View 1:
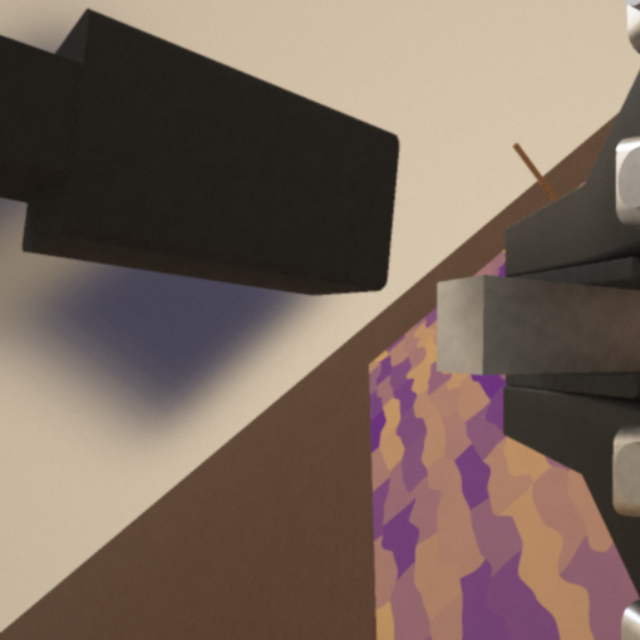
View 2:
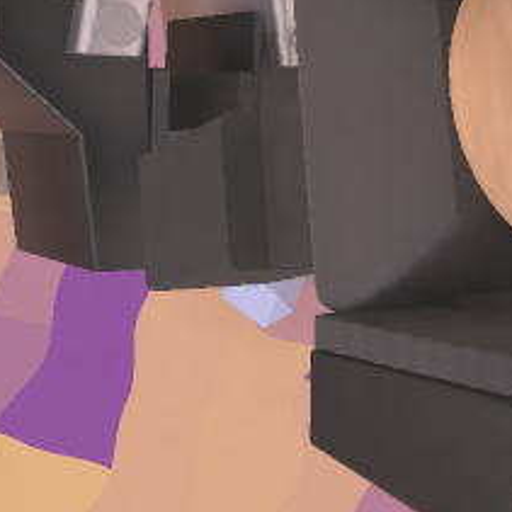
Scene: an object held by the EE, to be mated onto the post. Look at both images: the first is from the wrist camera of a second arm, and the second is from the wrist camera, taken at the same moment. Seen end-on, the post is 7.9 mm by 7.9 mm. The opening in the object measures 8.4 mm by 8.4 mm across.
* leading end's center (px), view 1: [353, 220]
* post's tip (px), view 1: [458, 325]
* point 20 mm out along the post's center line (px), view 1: [165, 315]
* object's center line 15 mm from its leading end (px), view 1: [127, 160]
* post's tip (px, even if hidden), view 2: [252, 169]
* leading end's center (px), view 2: [207, 220]
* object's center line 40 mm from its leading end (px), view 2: [451, 137]
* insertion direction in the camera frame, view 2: [-0.66, 0.01, 0.75]
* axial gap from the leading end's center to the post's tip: 7 mm
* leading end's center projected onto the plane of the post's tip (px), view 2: [172, 217]
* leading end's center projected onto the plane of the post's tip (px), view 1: [435, 232]
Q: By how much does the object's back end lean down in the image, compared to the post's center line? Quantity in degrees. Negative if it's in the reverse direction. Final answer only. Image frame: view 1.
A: -6
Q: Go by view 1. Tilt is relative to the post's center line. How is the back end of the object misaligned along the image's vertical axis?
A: Tilted up
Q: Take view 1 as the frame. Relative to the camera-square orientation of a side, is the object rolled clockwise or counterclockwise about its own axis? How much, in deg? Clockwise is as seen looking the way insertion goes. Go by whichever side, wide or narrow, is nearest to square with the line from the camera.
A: counterclockwise, 14°
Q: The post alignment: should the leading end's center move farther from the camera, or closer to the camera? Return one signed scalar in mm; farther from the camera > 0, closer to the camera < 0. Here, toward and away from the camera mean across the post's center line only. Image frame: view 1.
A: -6
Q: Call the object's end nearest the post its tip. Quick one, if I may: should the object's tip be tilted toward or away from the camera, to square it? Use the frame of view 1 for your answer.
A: Toward
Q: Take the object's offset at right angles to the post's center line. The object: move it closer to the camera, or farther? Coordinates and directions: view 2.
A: Farther
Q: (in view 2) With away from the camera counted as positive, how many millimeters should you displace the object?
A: 8 mm
